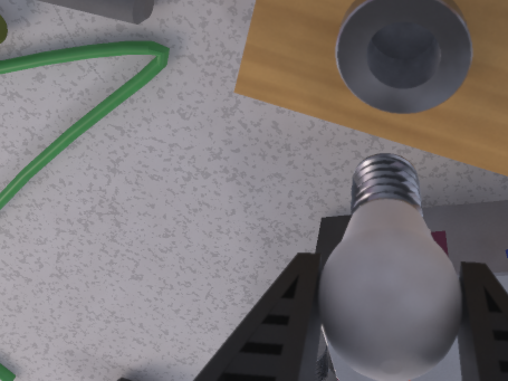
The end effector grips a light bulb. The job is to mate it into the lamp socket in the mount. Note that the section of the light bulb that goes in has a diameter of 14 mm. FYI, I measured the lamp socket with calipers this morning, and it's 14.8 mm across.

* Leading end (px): (385, 177)
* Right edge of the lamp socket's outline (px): (440, 56)
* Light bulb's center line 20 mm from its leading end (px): (387, 254)
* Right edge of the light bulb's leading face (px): (417, 178)
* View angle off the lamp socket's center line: 25°
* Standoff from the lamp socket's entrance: 6 mm
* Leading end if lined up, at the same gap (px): (403, 70)
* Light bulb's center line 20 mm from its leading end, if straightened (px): (383, 251)
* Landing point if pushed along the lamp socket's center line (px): (385, 159)
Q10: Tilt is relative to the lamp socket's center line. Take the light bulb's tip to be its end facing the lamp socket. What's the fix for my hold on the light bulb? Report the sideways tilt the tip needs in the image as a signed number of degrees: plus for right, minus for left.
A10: 2°
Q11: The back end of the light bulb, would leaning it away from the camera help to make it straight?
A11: No
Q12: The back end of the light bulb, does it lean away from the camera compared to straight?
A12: Yes
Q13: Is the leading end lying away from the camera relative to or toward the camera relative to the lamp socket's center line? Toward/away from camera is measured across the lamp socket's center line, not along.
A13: Away
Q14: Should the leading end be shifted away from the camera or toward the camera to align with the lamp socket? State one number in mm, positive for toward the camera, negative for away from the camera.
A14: 25
